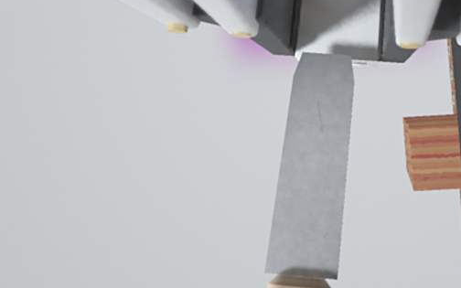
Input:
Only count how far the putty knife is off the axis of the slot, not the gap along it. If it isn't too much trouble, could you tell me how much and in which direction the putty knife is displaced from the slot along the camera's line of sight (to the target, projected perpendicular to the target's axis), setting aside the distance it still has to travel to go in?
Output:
13.1 mm toward the camera

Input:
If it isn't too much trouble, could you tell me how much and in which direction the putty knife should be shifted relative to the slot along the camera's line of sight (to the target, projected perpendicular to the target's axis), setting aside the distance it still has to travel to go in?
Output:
13.1 mm away from the camera

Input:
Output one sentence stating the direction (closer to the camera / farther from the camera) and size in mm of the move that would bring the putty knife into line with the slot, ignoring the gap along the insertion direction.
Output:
Move it 13.1 mm farther from the camera.

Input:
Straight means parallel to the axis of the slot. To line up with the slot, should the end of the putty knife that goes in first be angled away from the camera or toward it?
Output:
toward

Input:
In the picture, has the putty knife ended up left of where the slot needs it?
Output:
Yes

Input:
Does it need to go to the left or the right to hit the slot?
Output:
right
